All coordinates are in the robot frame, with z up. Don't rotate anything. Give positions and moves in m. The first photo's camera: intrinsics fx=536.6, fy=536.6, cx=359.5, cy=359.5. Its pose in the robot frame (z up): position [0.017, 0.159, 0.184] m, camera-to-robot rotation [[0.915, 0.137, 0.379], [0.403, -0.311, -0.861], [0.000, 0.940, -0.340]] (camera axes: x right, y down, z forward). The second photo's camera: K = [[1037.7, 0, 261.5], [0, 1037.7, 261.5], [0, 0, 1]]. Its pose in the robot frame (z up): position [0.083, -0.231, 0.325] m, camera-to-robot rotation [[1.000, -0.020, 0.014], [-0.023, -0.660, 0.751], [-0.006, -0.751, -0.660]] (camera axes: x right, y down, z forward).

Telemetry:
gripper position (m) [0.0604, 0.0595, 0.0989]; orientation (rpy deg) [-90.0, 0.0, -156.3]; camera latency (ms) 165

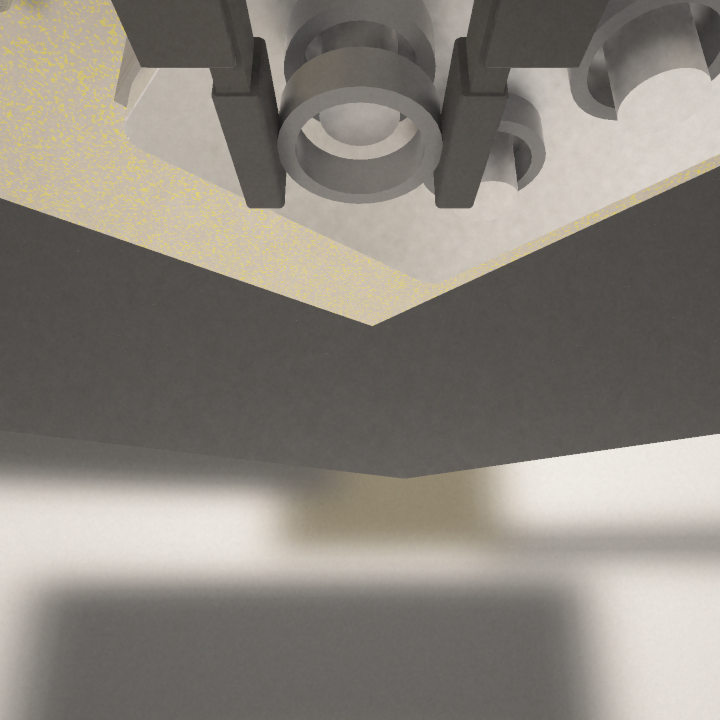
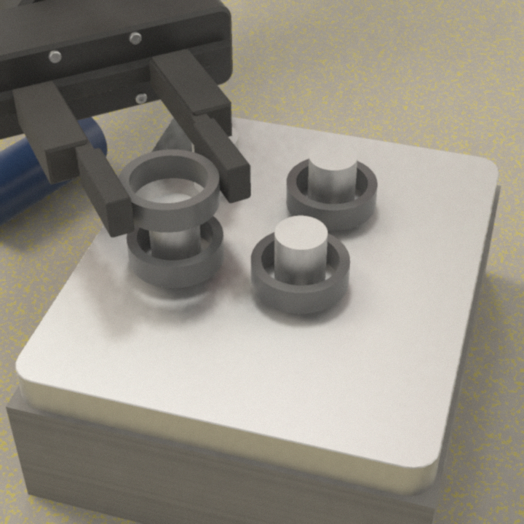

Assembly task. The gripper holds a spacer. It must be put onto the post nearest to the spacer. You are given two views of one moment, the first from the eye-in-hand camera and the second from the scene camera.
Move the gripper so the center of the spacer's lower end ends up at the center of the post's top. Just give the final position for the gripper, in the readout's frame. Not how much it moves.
[0.0612, 0.0576, 0.0971]
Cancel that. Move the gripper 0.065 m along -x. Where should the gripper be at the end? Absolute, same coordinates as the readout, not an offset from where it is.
[-0.0046, 0.0595, 0.0989]
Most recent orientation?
[-90.0, 0.0, -156.3]
